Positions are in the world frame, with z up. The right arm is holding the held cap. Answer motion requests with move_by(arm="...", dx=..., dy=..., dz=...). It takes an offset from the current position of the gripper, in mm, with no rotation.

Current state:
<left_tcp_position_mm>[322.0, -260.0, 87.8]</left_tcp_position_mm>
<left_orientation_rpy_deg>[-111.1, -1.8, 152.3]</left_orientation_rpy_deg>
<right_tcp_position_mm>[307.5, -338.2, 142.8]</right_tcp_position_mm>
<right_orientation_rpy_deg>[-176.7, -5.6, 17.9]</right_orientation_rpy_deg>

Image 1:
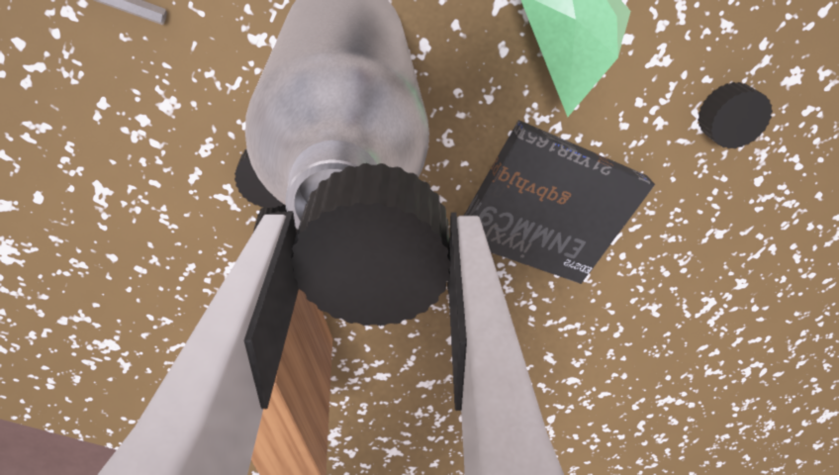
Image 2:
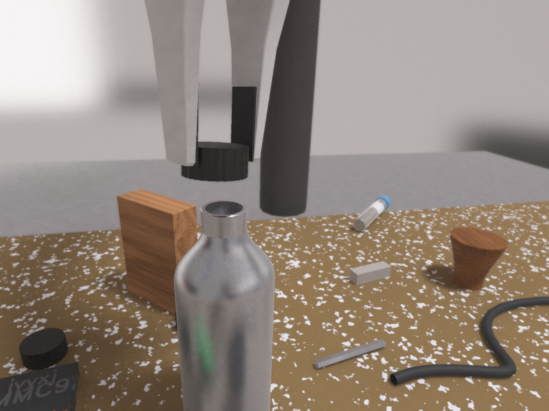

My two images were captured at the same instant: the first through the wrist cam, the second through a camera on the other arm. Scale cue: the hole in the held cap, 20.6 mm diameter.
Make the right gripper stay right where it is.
move_by(arm="right", dx=0.0, dy=0.0, dz=0.0)
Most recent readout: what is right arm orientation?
[-176.7, -5.6, 17.9]
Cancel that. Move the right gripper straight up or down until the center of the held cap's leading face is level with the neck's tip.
move_by(arm="right", dx=0.0, dy=0.0, dz=-16.6)
